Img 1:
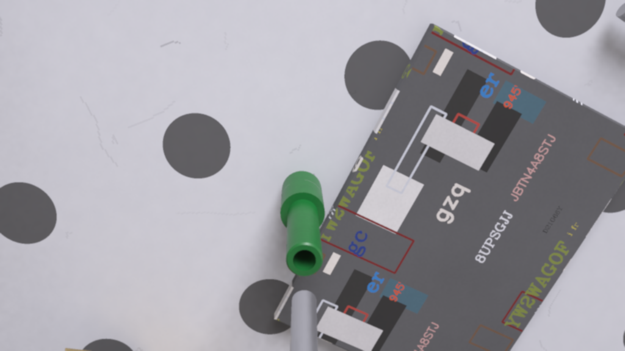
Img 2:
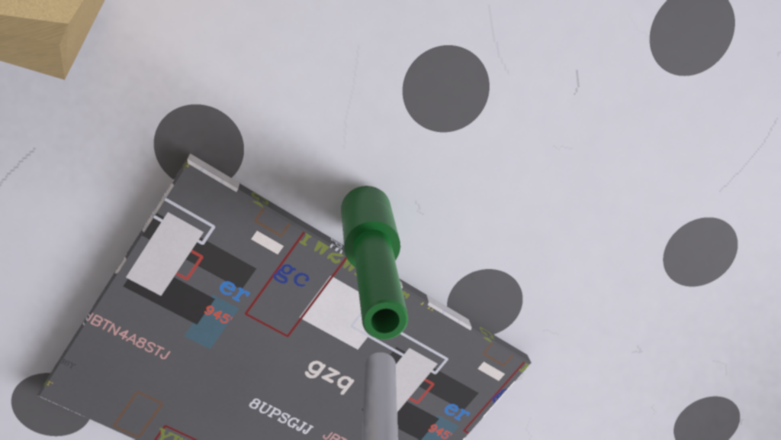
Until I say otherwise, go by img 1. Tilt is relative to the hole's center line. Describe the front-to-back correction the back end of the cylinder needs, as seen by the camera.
Leaning toward the camera

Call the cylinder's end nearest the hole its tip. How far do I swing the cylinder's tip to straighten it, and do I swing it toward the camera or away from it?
5°, away from the camera

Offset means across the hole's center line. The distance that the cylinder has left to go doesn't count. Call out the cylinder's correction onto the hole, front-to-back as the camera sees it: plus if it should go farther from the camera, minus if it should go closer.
-2.2 mm

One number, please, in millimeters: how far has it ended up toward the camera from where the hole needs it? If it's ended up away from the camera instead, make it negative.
-2.2 mm
